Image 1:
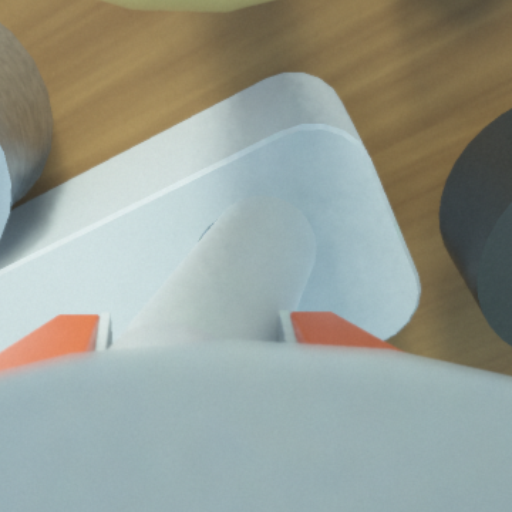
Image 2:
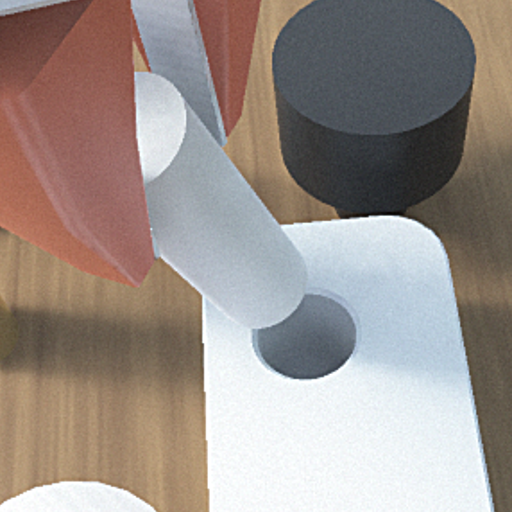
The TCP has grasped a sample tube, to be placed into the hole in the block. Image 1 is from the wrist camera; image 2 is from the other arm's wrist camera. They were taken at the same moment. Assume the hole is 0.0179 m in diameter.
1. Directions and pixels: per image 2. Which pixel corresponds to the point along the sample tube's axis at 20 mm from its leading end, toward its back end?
[218, 235]
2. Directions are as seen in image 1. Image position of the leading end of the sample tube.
[264, 245]
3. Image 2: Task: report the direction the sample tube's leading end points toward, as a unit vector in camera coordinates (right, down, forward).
[0.29, 0.25, 0.93]
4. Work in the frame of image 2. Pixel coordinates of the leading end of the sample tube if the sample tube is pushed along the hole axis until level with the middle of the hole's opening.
[268, 314]
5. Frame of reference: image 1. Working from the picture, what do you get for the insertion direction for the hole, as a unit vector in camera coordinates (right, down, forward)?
[0.00, -0.57, 0.82]
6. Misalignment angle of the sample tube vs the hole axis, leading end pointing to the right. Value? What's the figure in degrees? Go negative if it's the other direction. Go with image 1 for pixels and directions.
14
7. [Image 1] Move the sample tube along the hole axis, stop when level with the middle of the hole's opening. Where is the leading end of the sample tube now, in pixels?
[259, 218]
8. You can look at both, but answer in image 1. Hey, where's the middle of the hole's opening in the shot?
[250, 260]
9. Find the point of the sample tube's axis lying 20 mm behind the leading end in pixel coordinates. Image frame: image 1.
[237, 291]
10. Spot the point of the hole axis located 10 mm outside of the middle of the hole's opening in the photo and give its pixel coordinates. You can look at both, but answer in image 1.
[255, 290]
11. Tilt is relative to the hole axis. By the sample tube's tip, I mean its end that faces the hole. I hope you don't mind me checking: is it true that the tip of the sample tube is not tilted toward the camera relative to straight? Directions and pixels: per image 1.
Yes
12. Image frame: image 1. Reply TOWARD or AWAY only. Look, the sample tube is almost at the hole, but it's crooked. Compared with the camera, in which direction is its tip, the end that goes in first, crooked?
AWAY
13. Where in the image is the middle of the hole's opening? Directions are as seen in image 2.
[306, 333]
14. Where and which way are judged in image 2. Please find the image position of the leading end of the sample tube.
[263, 284]
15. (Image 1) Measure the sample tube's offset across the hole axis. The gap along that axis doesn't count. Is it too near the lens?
Yes
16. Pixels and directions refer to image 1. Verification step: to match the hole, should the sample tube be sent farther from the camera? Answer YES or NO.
YES
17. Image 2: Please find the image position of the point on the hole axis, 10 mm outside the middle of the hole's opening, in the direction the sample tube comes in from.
[303, 302]
